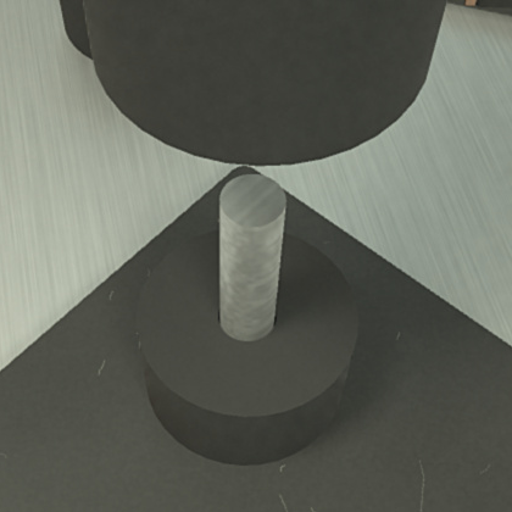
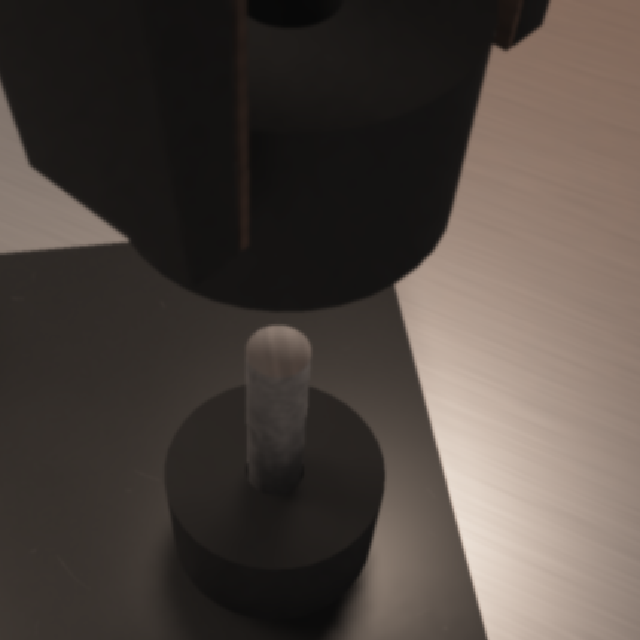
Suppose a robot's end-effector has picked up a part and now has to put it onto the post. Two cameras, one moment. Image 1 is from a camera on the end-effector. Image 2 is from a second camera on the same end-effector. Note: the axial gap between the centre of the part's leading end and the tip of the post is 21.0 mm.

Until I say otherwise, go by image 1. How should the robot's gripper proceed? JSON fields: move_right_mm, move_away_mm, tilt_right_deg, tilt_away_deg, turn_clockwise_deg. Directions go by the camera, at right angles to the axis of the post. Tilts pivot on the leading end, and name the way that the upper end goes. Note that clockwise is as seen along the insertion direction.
{"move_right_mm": 0.0, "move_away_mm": 0.0, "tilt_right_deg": 0, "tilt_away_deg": 0, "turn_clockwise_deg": 0}
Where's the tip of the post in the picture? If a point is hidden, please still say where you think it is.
(252, 199)
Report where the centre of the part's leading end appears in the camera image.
(260, 37)
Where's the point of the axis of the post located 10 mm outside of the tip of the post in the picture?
(256, 131)
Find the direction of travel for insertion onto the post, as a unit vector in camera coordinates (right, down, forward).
[0.00, 0.47, 0.88]
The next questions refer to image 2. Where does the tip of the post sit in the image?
(278, 351)
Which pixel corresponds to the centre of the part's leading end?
(283, 186)
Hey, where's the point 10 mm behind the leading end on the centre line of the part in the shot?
(287, 74)
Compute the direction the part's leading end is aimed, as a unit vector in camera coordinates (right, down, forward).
[0.00, 0.47, 0.88]
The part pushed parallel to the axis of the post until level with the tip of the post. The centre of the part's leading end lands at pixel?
(278, 351)
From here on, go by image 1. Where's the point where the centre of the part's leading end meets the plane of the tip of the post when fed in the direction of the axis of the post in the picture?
(252, 199)
